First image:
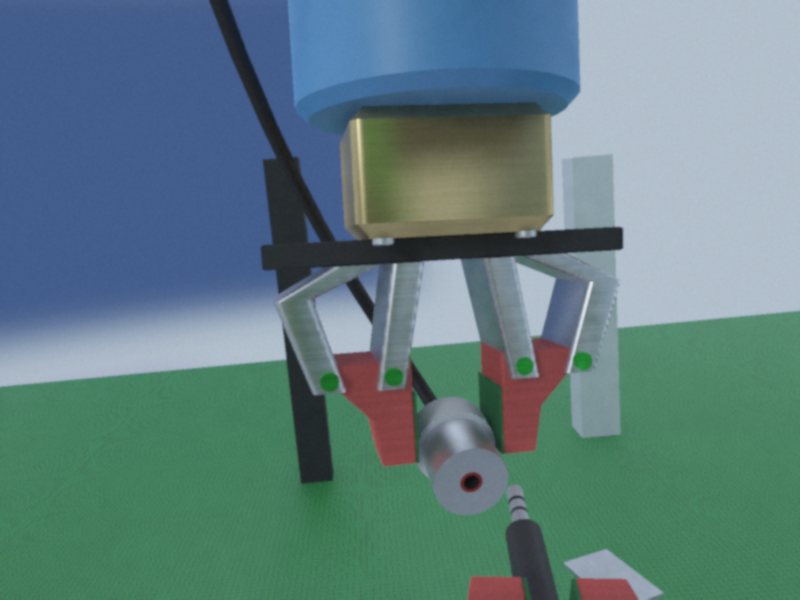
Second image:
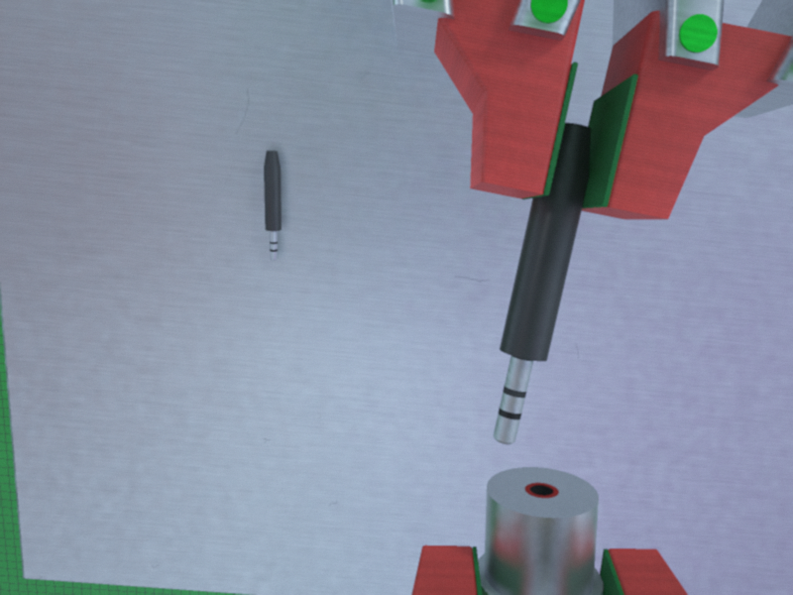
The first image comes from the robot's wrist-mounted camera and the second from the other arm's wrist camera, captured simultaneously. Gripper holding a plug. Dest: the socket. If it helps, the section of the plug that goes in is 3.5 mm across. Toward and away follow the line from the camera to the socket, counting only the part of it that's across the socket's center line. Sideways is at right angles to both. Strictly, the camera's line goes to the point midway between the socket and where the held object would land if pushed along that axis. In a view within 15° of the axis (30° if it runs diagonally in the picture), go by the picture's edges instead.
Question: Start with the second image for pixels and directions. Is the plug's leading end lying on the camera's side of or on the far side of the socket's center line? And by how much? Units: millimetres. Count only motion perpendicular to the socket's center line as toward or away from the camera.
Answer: camera's side, 4.7 mm
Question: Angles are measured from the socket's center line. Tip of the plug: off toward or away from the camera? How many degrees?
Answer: Toward, 5°
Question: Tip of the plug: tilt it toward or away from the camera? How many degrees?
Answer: Away, 5°
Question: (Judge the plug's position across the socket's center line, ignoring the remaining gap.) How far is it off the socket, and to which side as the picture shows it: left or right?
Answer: 6.2 mm to the left
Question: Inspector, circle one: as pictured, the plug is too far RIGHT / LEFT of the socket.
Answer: Left
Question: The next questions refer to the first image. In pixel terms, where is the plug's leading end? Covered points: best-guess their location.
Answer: x=514, y=489
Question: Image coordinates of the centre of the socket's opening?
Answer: x=471, y=482
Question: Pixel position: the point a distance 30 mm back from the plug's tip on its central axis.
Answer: x=536, y=595
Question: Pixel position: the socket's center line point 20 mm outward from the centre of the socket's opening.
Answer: x=497, y=536
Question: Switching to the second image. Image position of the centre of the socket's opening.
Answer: x=541, y=490
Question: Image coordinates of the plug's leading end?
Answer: x=503, y=441
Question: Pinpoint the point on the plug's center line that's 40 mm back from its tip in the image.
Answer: x=561, y=184
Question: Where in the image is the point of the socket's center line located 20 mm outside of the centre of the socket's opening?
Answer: x=547, y=371
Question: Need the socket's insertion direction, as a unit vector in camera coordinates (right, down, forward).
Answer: [0.00, 0.98, 0.17]
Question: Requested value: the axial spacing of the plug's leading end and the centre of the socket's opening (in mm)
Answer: 9.7 mm
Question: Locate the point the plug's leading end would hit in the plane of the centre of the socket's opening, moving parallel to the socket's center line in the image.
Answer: x=501, y=500
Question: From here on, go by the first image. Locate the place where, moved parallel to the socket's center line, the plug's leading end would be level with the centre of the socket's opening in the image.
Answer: x=500, y=466
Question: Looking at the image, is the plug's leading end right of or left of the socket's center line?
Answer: right
